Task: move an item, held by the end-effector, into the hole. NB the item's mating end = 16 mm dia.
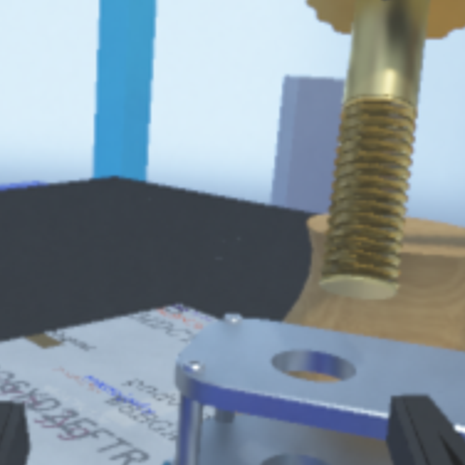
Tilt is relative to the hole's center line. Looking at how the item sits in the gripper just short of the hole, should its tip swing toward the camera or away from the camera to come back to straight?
Its tip should swing 28° away from the camera.

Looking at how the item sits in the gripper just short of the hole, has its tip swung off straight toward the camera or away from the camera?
Its tip has swung 28° toward the camera.
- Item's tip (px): (357, 290)
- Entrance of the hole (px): (313, 365)
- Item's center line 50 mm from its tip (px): (385, 60)
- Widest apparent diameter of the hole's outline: 86 px
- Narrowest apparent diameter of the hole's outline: 30 px
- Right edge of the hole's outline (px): (356, 371)
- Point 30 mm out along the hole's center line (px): (331, 221)
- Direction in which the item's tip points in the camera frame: [-0.15, 0.97, -0.20]
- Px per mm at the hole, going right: 4.9
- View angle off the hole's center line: 69°
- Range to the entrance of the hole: 16.8 cm
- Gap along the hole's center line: 17 mm
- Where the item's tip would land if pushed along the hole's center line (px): (346, 369)
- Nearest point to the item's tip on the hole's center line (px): (323, 286)
